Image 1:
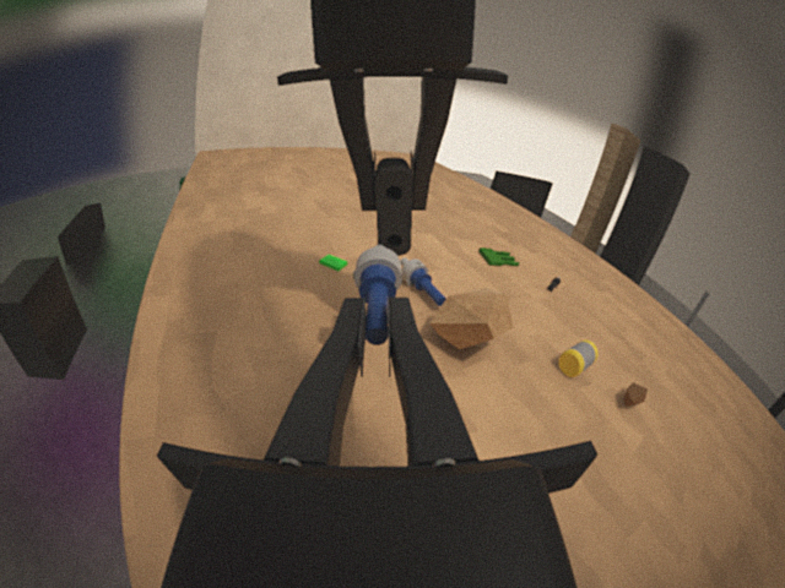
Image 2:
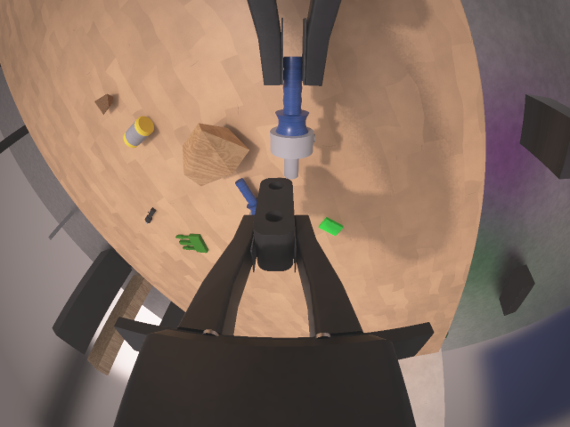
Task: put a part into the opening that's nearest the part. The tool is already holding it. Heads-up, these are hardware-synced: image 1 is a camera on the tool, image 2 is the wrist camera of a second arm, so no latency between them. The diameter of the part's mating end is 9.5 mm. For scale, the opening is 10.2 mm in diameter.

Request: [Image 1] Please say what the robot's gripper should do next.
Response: Shift the part 10.0 mm right and 4.1 mm to the near side. Then push it straight in.

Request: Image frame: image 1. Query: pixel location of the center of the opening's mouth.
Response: (394, 241)

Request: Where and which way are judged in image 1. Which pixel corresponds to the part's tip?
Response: (378, 251)

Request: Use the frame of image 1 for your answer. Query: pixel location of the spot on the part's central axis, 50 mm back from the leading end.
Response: (377, 300)

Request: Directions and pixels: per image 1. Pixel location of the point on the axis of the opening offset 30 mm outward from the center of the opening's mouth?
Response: (395, 267)

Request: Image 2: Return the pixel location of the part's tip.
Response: (291, 175)

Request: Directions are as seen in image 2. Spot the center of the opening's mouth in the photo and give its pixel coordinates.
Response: (276, 185)

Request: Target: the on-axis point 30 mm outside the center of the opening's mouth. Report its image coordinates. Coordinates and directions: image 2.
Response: (275, 142)

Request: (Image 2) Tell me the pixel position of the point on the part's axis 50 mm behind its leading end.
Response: (292, 100)

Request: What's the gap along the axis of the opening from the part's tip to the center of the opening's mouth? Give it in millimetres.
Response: 5.3 mm

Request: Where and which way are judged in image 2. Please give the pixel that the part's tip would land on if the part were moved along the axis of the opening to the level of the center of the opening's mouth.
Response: (291, 182)

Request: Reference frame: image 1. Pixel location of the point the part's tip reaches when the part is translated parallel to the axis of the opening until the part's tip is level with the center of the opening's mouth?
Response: (379, 247)
